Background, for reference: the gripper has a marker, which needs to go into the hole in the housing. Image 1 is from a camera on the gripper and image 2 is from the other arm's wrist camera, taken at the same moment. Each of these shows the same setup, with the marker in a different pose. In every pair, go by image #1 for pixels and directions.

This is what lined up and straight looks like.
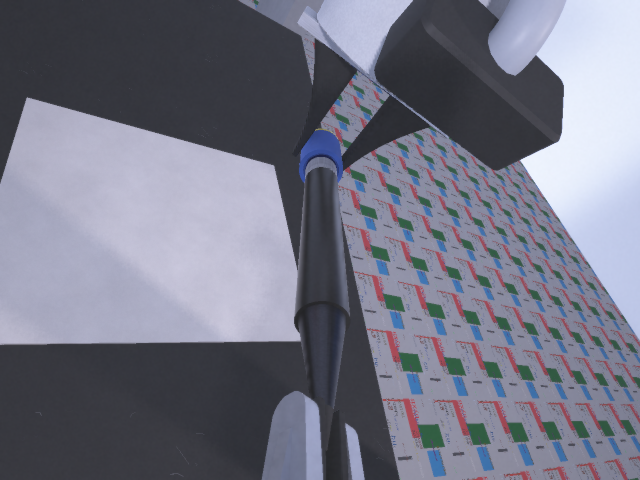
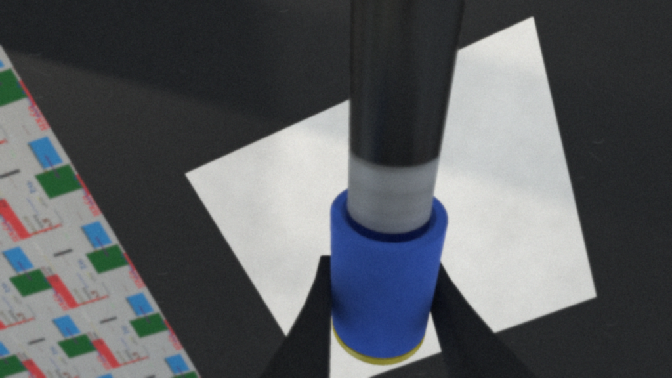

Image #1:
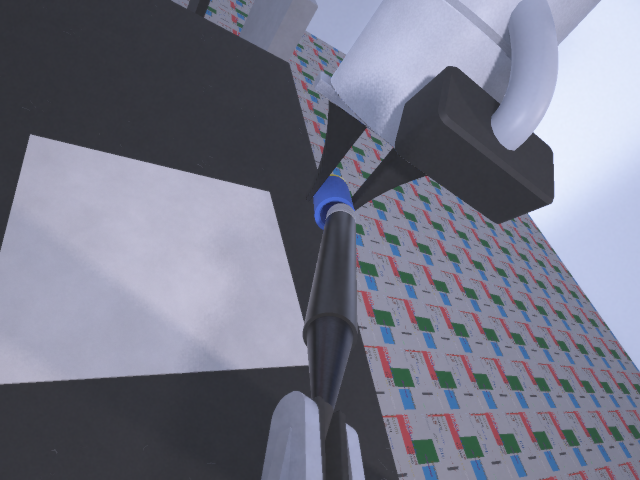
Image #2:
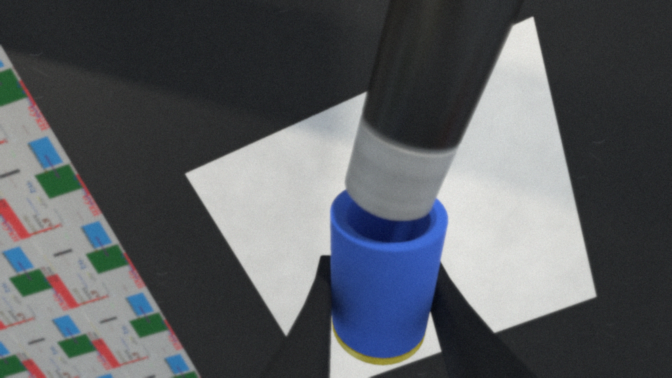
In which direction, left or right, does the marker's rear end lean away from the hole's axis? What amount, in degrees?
5.5° left
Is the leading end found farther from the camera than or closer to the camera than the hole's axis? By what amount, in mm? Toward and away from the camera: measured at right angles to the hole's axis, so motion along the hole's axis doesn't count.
2 mm closer
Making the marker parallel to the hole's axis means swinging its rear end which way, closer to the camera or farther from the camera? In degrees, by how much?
10.2° farther
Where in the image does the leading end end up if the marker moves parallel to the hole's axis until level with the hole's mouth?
[340, 211]
